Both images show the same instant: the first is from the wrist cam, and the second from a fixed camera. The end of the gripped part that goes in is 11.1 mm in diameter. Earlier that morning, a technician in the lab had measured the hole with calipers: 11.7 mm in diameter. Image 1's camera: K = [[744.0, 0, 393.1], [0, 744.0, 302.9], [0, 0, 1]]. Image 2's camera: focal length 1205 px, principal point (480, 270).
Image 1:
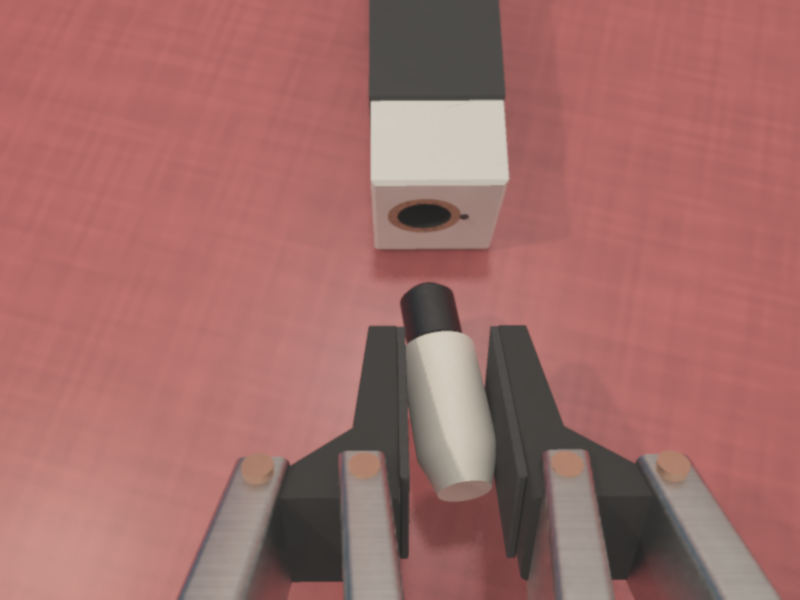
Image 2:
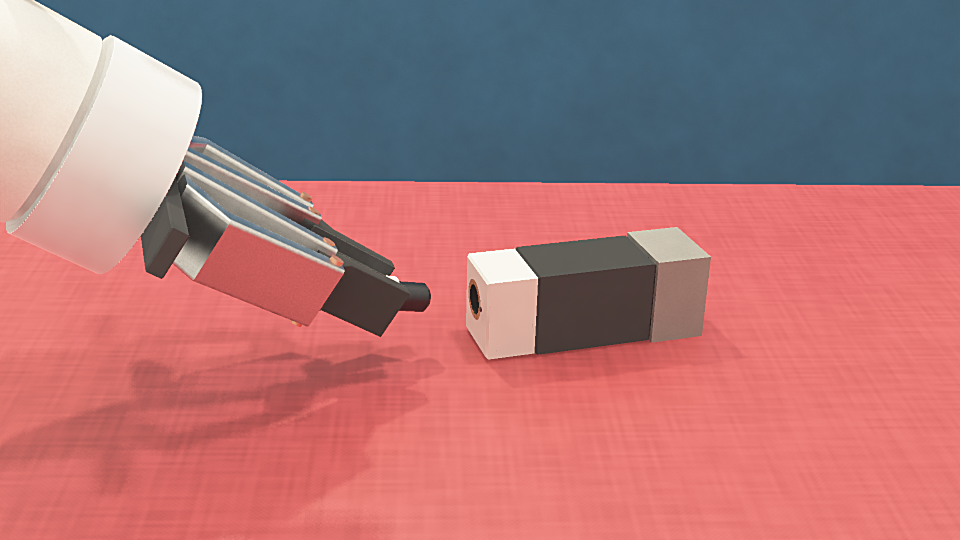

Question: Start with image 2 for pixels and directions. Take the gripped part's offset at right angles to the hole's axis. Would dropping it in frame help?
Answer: Yes
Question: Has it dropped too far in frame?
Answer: No
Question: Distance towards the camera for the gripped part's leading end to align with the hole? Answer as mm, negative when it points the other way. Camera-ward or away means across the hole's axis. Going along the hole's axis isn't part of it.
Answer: -1
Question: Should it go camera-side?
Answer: No.
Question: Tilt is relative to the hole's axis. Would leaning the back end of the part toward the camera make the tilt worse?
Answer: Yes
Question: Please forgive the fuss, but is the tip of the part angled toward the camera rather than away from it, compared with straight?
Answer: No
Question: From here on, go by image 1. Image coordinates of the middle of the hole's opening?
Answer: (424, 216)
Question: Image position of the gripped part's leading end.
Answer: (425, 293)
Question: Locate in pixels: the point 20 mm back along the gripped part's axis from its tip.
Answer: (442, 379)
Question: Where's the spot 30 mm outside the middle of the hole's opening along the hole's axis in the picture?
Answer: (427, 349)
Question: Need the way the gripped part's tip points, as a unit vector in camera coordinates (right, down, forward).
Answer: [-0.14, -0.82, 0.56]
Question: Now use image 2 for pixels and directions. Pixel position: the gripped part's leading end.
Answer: (426, 297)
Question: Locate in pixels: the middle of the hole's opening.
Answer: (474, 299)
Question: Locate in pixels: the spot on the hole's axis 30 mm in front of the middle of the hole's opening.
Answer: (398, 308)
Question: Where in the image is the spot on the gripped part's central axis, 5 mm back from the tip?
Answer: (414, 296)
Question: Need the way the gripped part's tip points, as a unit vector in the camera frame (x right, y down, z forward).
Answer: [0.87, 0.07, 0.48]
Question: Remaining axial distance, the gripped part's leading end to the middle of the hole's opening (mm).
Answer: 19 mm
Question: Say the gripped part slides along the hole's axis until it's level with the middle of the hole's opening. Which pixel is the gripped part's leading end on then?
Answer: (474, 292)
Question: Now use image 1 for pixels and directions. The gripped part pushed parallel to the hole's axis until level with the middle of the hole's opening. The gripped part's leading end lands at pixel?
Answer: (423, 209)
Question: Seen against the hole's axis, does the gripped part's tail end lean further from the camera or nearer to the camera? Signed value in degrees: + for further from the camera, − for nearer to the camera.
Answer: -14
